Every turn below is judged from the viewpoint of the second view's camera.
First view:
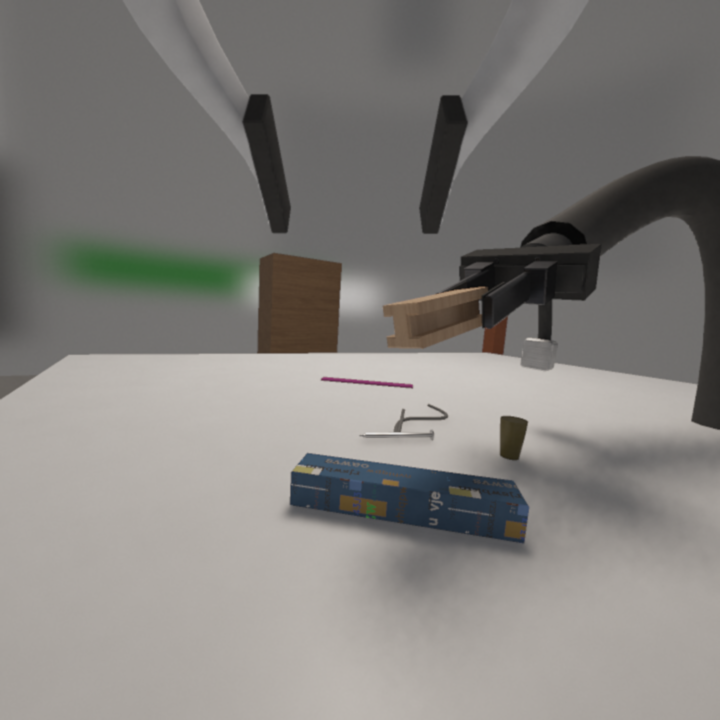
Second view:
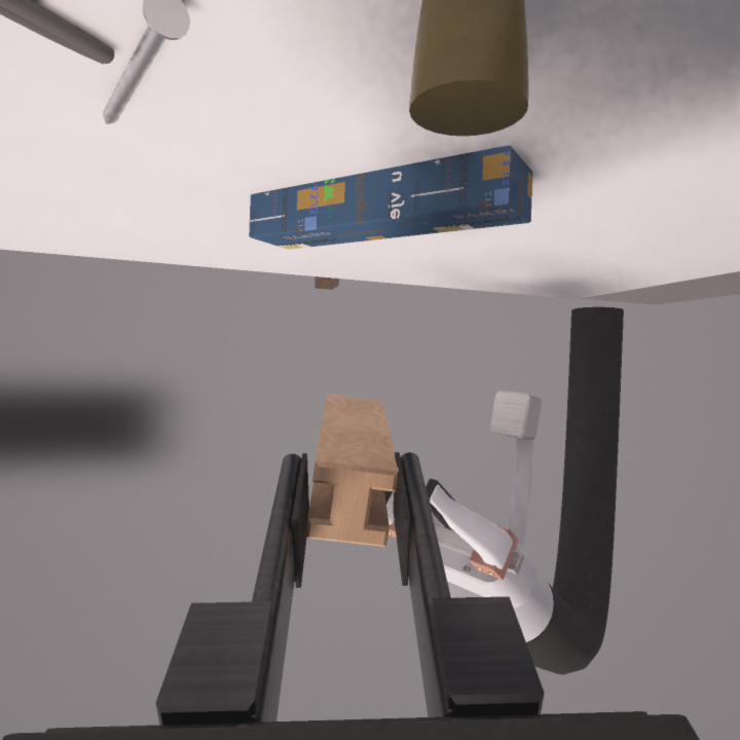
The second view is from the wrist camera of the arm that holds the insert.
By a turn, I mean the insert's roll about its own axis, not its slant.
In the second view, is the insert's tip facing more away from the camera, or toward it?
away

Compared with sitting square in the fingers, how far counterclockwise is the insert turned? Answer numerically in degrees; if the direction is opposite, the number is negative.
-8
